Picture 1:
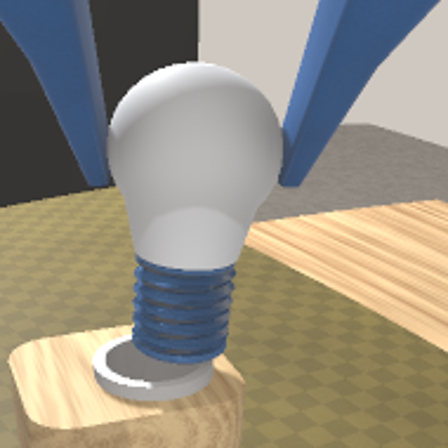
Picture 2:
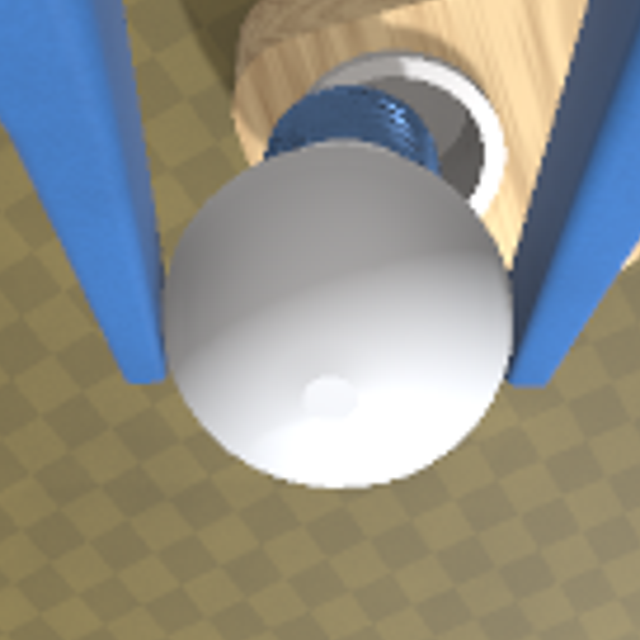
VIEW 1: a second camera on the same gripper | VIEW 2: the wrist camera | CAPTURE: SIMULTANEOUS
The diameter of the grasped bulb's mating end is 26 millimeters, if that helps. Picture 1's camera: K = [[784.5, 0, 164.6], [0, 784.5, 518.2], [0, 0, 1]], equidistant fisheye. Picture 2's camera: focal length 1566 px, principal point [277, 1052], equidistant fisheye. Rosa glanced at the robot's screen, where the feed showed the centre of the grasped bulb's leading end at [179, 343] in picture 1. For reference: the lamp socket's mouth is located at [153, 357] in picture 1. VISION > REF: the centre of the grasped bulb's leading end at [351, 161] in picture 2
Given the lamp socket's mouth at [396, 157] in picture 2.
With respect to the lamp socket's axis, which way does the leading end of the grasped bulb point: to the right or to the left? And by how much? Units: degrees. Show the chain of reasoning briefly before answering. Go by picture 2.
Leading end at [351, 161]
50 mm back along its center line: [338, 305]
If it were straight, that would be at [366, 305]
The difference has a component of 27.2 px to the left
At about 8.35 px/mm, that's 27.2 / 8.35 = 3.3 mm
Its rear end leans asin(3.3 / 50) = 4° that way, so its leading end points to the right
Answer: 4° right
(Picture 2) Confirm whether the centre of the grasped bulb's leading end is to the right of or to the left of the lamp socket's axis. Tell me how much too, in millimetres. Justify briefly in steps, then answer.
Leading end at [351, 161], lamp socket at [396, 157]
Gap along the axis ≈ 4.9 mm
Pushed straight in, it lands at [350, 150]
Its miss has a component of 44.9 px to the left
Scale that way ≈ 6.73 px/mm
Offset = 44.9 / 6.73 = 6.7 mm
Answer: 6.7 mm left
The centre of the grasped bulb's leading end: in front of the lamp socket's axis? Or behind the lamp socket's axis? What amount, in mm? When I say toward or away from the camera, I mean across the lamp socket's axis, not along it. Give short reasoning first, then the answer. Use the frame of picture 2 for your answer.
Picture 2: leading end at [351, 161], lamp socket at [396, 157]
Picture 1: leading end at [179, 343], lamp socket at [153, 357]
Let g be the gap along the axis, d the offset away from picture 2's camera, and s the offset to the right in picture 2
s ≈ -6.7 mm
In picture 2 it looks -0.4 mm out along the axis: 0.36 g + 0.93 d + 0.04 s = -0.4
In picture 1 it looks 3.8 mm out along the axis: 0.89 g + 0.46 d - 0.06 s = 3.8
Solving: g = 4.9 mm, d = -2.0 mm
Answer: 2.0 mm in front
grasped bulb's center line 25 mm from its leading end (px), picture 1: [186, 255]
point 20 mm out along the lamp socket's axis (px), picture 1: [152, 289]
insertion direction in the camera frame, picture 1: [0.00, 0.78, 0.63]
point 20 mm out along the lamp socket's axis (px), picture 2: [405, 206]
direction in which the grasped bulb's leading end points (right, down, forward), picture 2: [0.07, -0.80, 0.60]
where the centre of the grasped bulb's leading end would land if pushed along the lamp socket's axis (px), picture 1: [179, 359]
